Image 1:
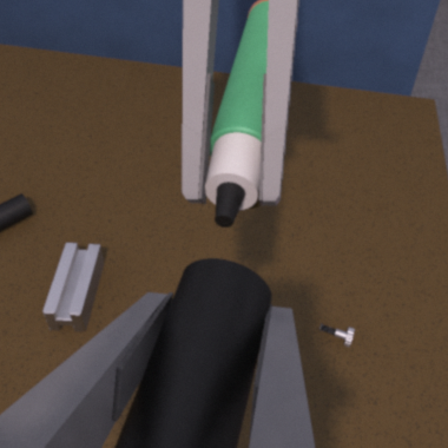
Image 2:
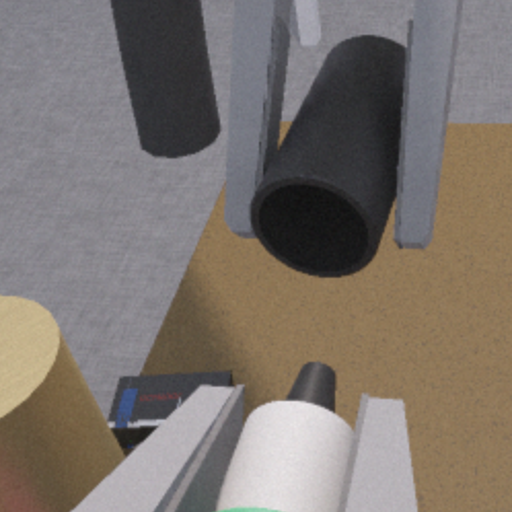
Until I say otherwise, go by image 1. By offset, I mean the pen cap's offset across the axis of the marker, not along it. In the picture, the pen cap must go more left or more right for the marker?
More left
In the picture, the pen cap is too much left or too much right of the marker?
Too much right
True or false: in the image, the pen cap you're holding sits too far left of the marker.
False
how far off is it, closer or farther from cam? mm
closer, 5.5 mm
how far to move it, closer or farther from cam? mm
farther, 5.5 mm
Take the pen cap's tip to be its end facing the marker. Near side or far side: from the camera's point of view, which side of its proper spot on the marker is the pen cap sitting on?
Near side
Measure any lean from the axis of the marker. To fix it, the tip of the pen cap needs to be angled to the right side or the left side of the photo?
It needs to be angled to the left side.
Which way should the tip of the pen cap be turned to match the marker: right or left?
Left
